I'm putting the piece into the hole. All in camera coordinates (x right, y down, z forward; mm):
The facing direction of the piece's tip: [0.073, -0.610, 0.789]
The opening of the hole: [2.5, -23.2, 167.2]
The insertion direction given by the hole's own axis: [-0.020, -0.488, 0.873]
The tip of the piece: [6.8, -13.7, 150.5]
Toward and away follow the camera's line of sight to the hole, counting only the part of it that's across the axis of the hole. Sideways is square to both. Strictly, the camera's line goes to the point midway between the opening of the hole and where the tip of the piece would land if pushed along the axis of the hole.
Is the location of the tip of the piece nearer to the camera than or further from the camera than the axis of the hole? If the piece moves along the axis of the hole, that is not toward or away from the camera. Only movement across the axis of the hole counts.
Further

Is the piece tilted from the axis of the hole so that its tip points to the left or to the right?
Right

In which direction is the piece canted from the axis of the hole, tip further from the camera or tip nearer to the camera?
Nearer

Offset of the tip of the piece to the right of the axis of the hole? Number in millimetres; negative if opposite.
4
